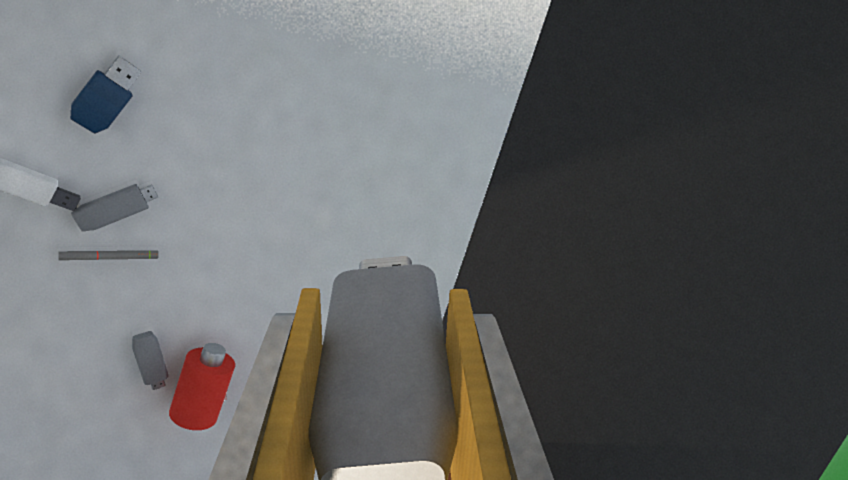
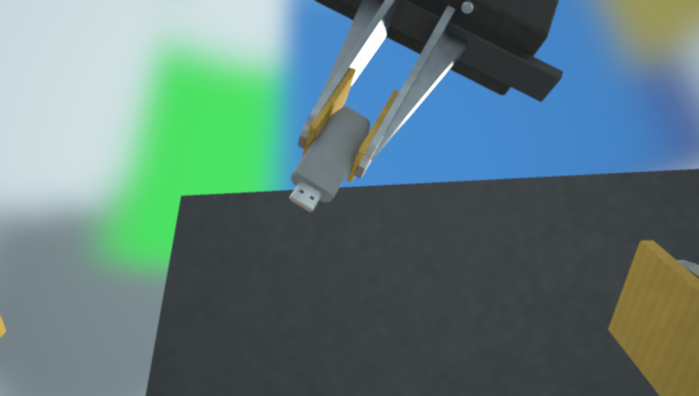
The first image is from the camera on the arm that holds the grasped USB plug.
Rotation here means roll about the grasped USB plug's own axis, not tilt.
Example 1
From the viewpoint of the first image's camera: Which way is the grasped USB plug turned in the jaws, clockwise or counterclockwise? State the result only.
Counterclockwise
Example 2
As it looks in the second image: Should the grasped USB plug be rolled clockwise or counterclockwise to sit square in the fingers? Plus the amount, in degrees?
Counterclockwise, 6 degrees
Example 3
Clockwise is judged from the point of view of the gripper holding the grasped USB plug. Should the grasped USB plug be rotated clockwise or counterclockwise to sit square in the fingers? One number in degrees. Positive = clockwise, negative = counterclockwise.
6
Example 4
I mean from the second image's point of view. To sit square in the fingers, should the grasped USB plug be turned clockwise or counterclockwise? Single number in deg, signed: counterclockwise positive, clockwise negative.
6
